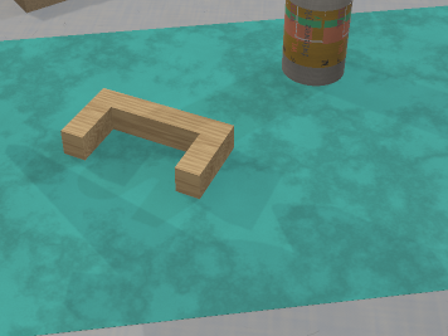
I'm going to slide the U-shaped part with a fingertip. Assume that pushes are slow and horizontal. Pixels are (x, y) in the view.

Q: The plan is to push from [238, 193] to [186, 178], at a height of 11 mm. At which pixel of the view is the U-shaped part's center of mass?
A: [153, 133]

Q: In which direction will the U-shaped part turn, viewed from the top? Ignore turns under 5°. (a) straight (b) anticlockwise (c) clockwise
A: c
